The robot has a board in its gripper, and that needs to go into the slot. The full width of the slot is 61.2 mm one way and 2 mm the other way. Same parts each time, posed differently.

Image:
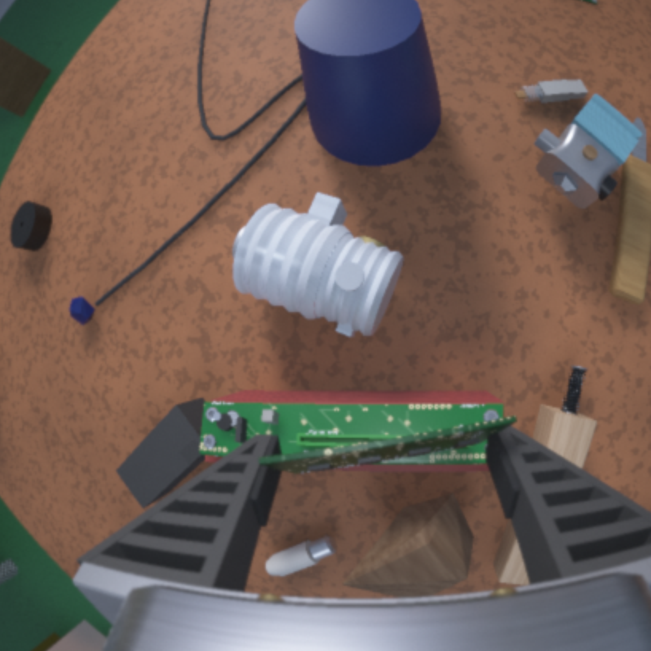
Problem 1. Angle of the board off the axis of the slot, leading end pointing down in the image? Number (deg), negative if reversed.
2
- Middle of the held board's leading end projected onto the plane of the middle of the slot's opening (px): (390, 460)

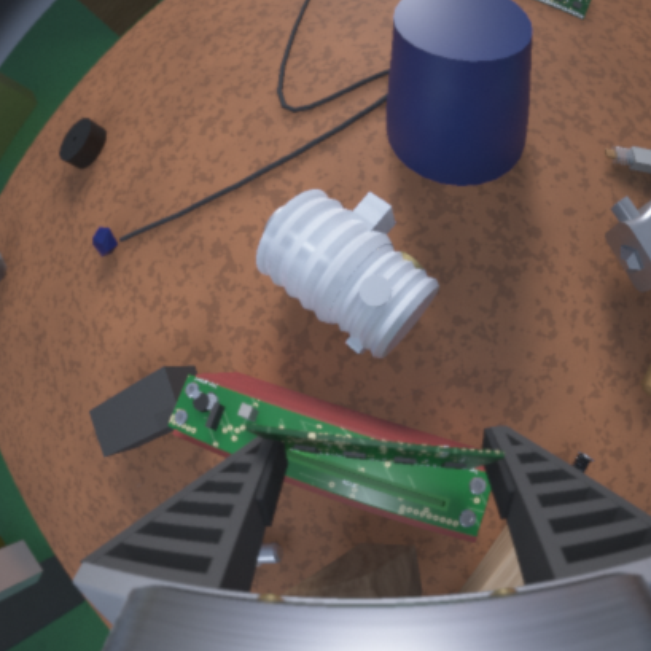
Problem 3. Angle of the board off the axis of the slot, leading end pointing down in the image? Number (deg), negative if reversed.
0
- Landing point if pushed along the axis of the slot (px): (376, 459)

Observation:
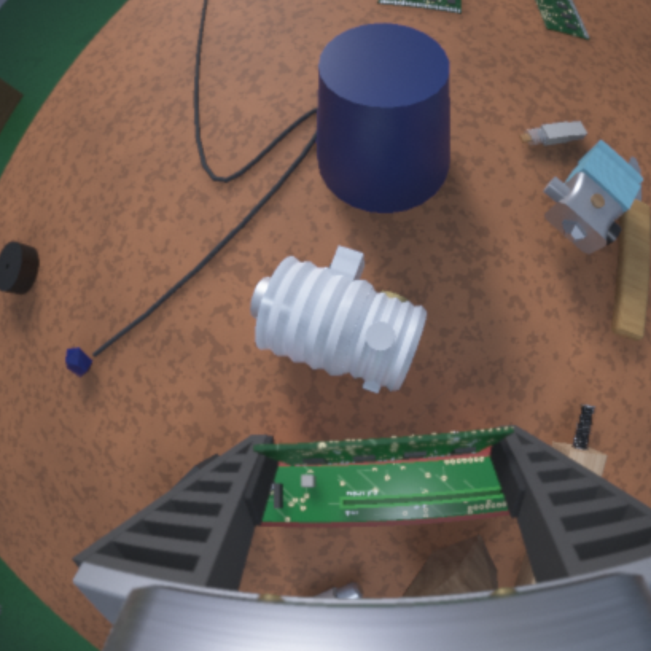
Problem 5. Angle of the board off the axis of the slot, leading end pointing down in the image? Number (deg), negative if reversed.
0
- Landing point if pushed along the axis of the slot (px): (384, 464)

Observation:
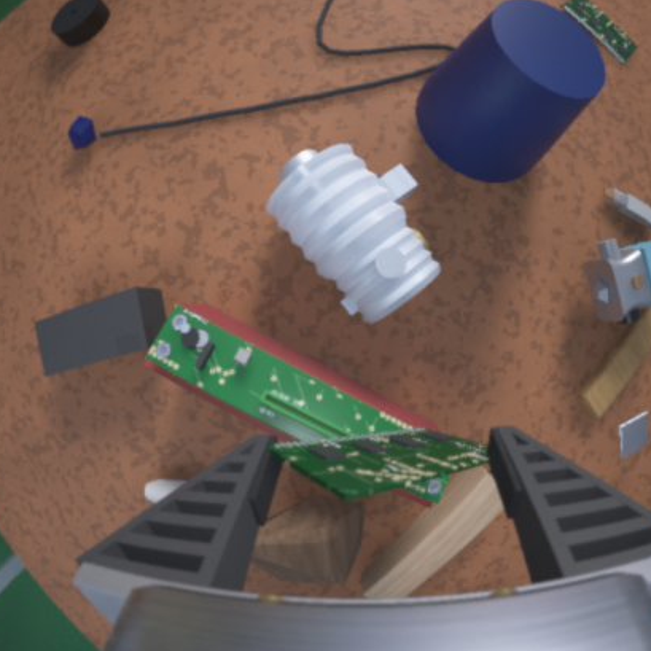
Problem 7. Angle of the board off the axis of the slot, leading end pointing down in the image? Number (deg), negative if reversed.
-12
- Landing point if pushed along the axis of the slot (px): (346, 437)

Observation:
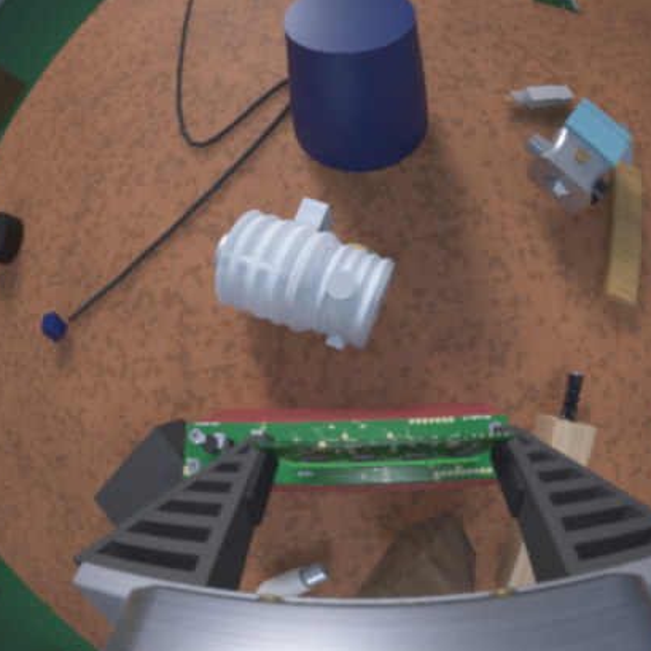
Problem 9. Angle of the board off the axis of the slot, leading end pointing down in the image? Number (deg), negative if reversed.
0
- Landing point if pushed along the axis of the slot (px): (384, 459)

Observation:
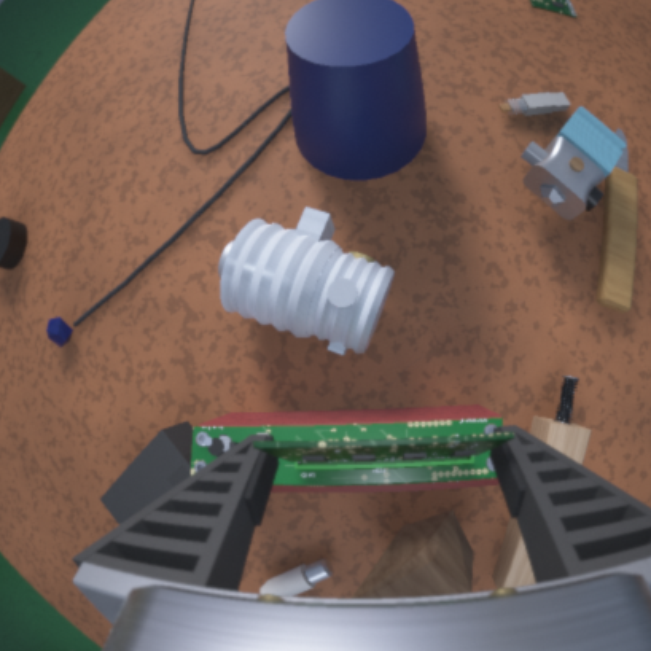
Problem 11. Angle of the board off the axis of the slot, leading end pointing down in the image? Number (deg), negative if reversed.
0
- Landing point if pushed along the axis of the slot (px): (384, 461)

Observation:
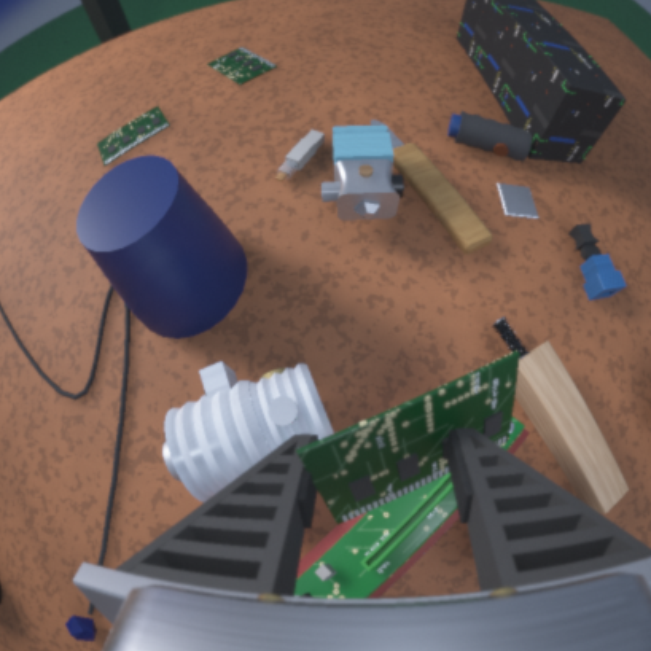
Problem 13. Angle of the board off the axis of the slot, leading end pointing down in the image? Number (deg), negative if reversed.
20
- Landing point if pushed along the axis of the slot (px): (429, 489)

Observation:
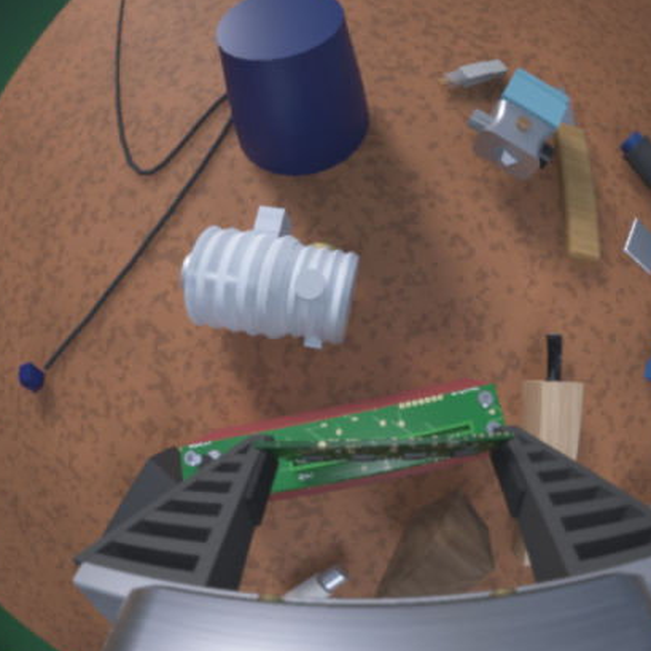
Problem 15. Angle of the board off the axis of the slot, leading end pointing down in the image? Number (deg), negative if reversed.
0
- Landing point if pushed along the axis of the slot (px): (384, 459)
